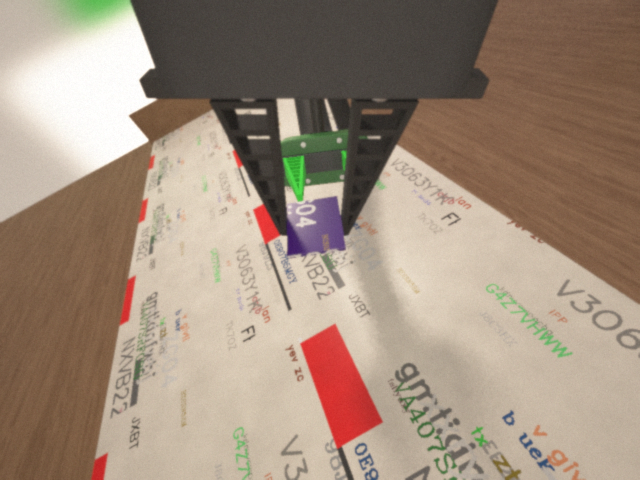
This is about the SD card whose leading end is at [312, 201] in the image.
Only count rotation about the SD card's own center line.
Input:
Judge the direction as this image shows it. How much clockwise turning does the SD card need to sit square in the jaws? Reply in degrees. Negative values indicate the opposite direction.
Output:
9
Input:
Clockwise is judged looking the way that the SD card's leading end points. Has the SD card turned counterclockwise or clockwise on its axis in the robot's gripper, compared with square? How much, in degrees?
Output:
9 degrees counterclockwise
